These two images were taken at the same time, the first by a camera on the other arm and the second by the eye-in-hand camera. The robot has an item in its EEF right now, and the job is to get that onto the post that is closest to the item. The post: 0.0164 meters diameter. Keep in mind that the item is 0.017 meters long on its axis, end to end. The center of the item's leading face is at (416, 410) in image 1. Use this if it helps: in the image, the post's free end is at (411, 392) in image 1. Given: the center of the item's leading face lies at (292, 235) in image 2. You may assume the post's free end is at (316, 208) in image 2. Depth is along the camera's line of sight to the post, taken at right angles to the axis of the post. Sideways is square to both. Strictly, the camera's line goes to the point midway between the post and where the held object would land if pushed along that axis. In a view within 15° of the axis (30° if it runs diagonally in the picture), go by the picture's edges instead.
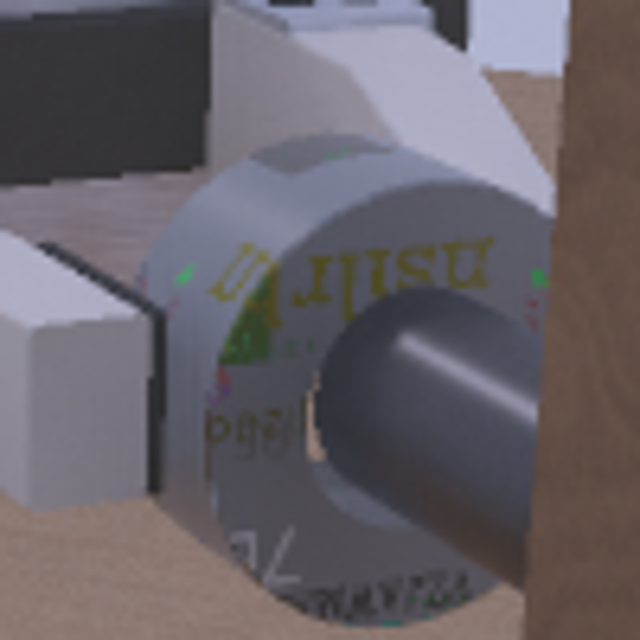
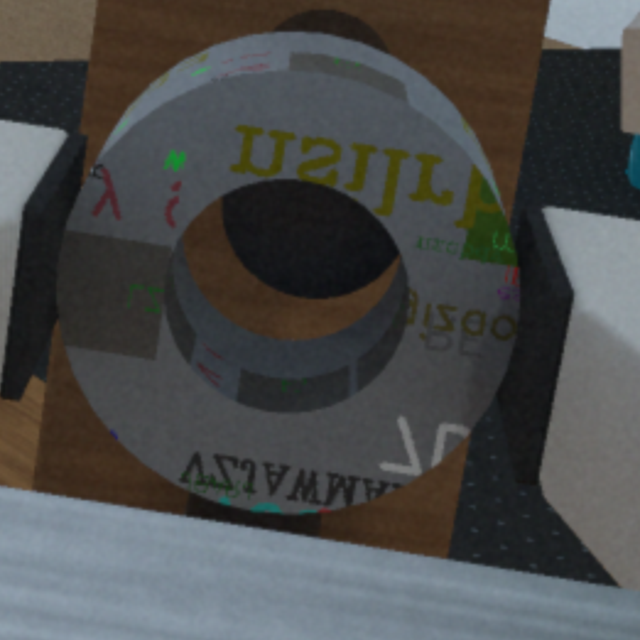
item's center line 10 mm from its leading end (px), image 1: (353, 373)
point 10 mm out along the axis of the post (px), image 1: (347, 356)
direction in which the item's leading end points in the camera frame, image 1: [0.38, 0.35, -0.86]
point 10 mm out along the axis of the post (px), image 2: (314, 241)
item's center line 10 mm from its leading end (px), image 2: (288, 271)
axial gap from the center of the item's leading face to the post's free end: 2 mm
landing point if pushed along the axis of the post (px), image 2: (292, 228)
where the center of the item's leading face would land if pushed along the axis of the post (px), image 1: (429, 417)
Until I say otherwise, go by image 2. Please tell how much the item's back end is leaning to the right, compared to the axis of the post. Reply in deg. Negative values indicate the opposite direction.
0
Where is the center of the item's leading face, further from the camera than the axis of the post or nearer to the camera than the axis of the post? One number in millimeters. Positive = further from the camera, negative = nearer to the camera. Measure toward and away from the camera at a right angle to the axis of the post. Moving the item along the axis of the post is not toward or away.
+2
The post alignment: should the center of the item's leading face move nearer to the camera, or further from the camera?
nearer
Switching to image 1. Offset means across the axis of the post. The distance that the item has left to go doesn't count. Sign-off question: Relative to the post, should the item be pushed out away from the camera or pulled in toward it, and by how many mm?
In toward the camera, 3 mm
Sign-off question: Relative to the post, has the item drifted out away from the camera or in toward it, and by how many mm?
Out away from the camera, 3 mm
